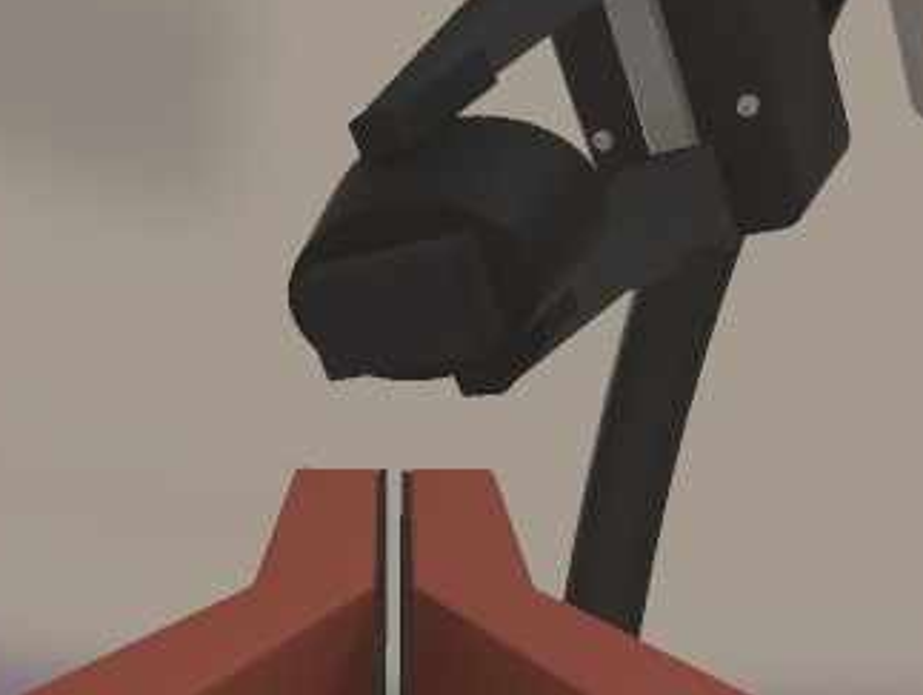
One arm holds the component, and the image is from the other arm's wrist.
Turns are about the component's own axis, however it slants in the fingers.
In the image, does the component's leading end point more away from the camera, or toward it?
Toward
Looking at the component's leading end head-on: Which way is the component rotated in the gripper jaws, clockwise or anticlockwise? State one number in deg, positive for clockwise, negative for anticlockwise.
3.4
